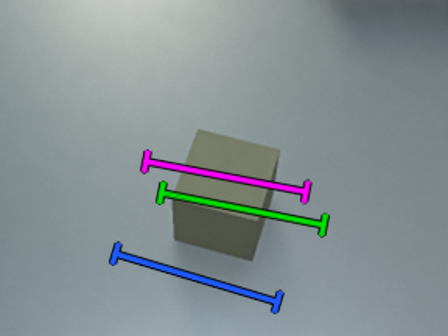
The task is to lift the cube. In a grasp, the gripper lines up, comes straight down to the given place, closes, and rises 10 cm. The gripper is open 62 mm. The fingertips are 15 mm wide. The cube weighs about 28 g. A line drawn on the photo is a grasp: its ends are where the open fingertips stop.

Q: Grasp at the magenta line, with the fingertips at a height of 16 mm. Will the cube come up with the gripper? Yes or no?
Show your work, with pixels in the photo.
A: Open fingertips: [146, 161] and [306, 191]
Way in: clear.
The fingers overlap it by 16 mm from their tips.
Width at the pads: 31 mm
Once gripped, the pads press on it head-on.
Weight: about 28 g
Center of mass: [225, 196], 10 mm horizontally from the middle of where it's gripped
The pads can hold that.
Answer: Yes
